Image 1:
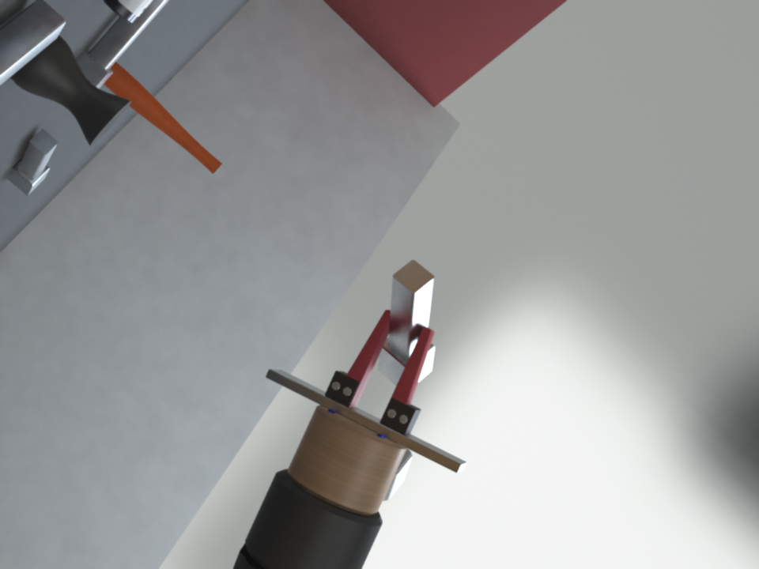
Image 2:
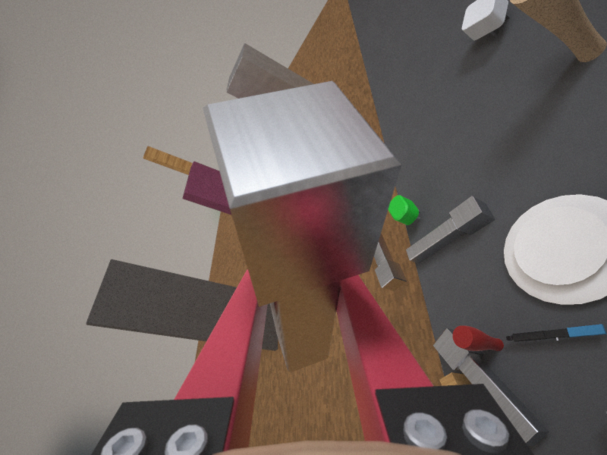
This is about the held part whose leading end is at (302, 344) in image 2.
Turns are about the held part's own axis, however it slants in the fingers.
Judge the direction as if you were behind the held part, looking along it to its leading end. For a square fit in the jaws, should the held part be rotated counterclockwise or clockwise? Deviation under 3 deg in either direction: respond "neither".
Clockwise

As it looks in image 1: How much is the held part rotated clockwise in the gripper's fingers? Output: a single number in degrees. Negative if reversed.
17

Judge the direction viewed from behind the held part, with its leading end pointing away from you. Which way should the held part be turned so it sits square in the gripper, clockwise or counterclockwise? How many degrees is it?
Clockwise, 17 deg

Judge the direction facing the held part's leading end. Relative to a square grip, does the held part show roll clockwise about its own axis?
Yes

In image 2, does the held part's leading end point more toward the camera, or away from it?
Away
